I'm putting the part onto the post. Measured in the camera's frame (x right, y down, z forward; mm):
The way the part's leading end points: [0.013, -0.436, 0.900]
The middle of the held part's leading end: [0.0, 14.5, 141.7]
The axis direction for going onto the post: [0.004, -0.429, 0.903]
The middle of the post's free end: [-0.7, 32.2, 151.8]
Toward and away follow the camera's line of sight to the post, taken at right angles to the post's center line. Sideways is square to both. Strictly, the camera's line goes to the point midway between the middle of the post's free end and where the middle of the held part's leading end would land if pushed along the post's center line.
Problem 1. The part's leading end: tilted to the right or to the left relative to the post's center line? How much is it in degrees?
right, 1 degree
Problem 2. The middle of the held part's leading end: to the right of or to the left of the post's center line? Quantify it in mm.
right, 1 mm
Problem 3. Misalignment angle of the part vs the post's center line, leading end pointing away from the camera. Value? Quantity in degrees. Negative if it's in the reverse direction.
0
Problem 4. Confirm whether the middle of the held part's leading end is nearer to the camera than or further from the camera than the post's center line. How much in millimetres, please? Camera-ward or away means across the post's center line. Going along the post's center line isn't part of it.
nearer, 20 mm
